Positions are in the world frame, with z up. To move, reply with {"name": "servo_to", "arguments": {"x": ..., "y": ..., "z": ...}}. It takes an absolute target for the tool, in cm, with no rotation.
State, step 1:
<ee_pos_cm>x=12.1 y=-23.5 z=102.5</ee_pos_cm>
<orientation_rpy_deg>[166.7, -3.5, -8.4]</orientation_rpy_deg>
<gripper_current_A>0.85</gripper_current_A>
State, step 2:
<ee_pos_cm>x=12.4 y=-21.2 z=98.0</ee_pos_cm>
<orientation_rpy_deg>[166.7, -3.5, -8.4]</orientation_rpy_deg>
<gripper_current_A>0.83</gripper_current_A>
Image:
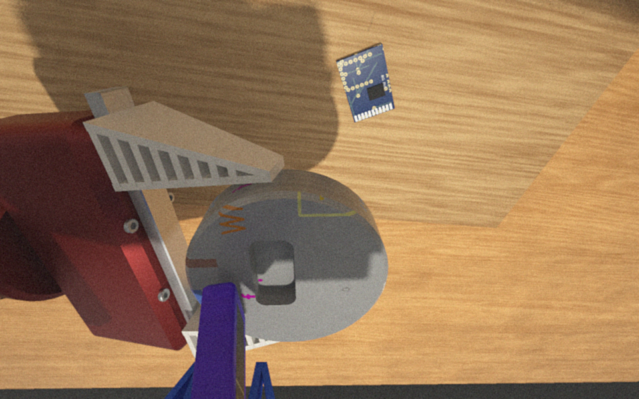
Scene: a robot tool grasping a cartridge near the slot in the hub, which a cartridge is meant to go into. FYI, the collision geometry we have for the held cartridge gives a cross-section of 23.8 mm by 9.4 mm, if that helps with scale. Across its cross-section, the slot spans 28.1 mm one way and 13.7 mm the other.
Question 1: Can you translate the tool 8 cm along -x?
{"name": "servo_to", "arguments": {"x": 4.4, "y": -21.2, "z": 98.0}}
